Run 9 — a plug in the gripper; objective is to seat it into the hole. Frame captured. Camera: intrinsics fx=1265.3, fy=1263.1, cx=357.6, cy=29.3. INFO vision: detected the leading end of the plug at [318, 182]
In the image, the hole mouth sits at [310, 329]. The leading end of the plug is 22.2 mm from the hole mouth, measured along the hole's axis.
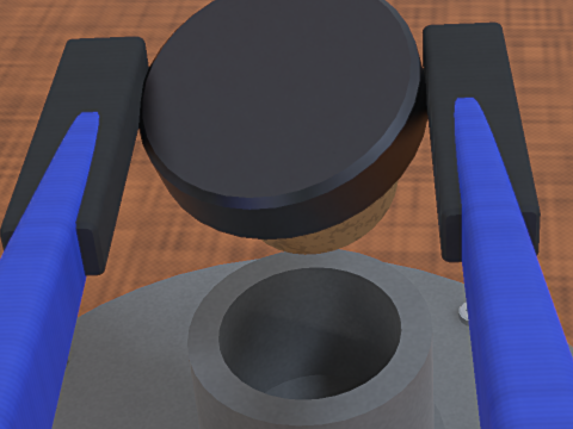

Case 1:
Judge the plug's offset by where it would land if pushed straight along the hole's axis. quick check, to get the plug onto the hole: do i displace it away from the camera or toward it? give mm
toward the camera, 6.3 mm
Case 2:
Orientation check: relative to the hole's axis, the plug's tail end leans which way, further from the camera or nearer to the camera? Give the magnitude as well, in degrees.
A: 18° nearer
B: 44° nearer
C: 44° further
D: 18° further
A
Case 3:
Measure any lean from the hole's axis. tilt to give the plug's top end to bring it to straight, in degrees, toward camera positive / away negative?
-18°
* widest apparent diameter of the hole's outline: 183 px
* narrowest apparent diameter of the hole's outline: 131 px
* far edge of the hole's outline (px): [305, 268]
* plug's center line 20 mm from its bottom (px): [283, 99]
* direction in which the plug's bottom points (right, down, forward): [0.20, 0.63, 0.75]
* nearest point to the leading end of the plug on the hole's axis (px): [300, 212]
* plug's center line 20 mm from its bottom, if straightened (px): [309, 64]
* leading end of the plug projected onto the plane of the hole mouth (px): [326, 298]
